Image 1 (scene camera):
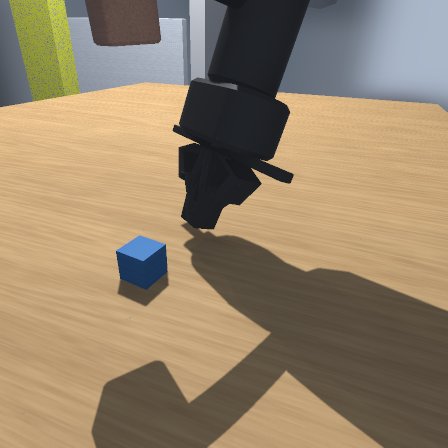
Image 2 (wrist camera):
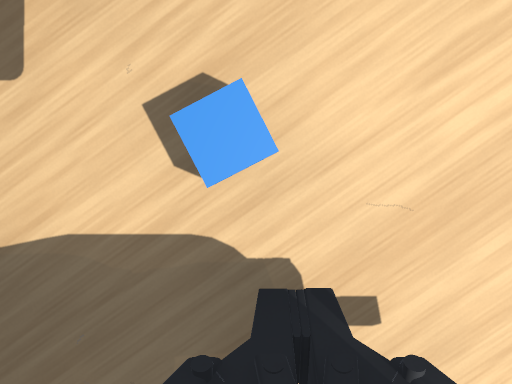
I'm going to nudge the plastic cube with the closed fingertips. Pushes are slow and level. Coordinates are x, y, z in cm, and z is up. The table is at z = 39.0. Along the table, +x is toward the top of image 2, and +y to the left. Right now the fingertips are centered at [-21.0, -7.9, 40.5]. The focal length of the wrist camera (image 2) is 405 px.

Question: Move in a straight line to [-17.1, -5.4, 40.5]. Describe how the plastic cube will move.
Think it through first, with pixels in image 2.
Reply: The push goes from [294, 313] to [205, 174].
In image 2, it goes mostly up.
The center of mass is at [227, 136].
The push's line passes left of the center of mass.
Pushing up, left of the center of mass, turns it clockwise.
Answer: It slides, and turns clockwise by about 30° (seen from above).
